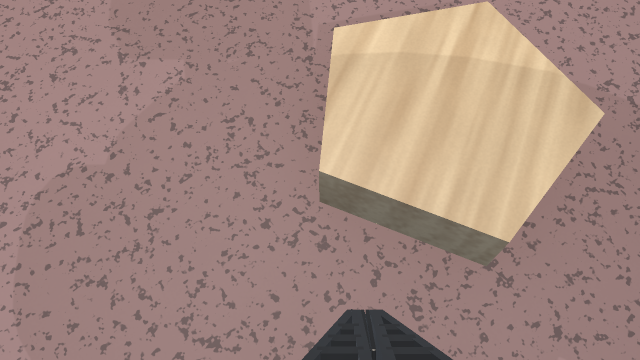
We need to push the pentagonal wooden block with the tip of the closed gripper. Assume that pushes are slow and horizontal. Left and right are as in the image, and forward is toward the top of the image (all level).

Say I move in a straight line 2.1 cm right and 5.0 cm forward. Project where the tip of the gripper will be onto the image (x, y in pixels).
[430, 154]

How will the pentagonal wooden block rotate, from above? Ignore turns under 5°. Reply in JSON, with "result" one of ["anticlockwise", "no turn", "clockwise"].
{"result": "no turn"}

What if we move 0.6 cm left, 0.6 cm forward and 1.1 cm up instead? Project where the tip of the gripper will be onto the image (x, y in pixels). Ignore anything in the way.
[341, 299]

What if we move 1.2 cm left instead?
[312, 337]
